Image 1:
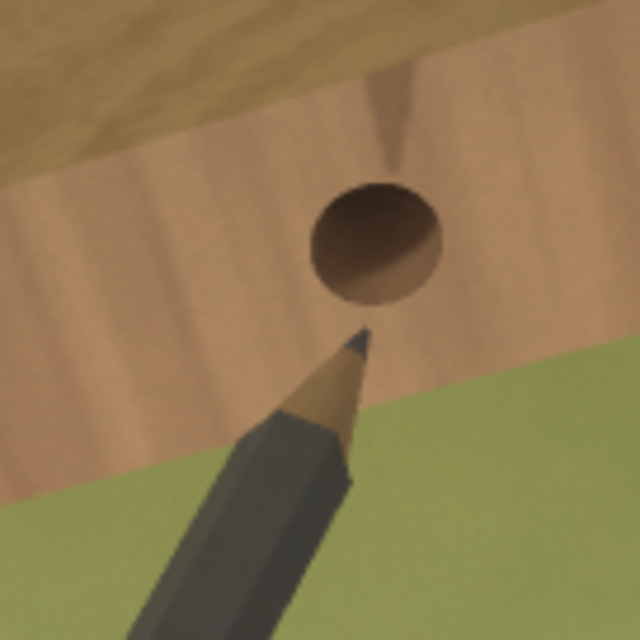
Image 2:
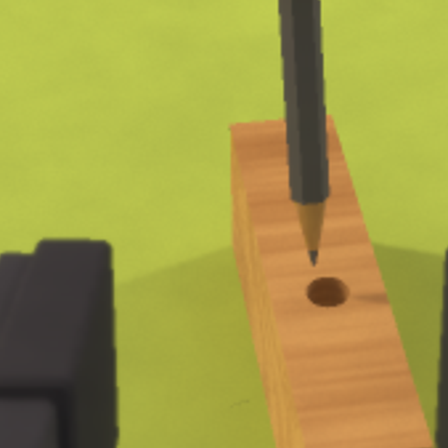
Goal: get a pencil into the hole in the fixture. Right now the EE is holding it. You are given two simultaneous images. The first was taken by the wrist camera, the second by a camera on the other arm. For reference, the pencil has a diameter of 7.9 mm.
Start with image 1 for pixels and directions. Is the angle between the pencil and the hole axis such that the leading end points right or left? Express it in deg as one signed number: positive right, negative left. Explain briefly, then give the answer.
Leading end at (365, 332)
30 mm back along its center line: (211, 613)
If it were straight, that would be at (371, 585)
The difference has a component of 162.2 px left
At about 16.66 px/mm, that's 162.2 / 16.66 = 9.7 mm
Its back end leans asin(9.7 / 30) = 19° that way, so its leading end points right
So: 19

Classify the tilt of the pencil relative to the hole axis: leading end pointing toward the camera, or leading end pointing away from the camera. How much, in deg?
5 degrees toward

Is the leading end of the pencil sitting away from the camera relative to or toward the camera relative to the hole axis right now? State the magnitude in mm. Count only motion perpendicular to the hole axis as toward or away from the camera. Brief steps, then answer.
Image 1: leading end at (365, 332), hole at (376, 245)
Image 2: leading end at (313, 265), hole at (327, 292)
Let g be the gap along the axis, d the offset away from image 1's camera, and s the offset to the right in image 1
s ≈ -0.9 mm
In image 1 it looks 5.6 mm out along the axis: 0.46 g + 0.89 d = 5.6
In image 2 it looks 5.3 mm out along the axis: 0.73 g + 0.01 d - 0.68 s = 5.3
Solving: g = 6.4 mm, d = 3.0 mm
So: 3.0 mm away
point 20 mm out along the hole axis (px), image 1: (381, 397)
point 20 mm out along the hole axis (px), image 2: (330, 216)
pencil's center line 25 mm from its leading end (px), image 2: (307, 146)
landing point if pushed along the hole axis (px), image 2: (313, 288)
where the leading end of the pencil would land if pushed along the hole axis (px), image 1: (364, 286)
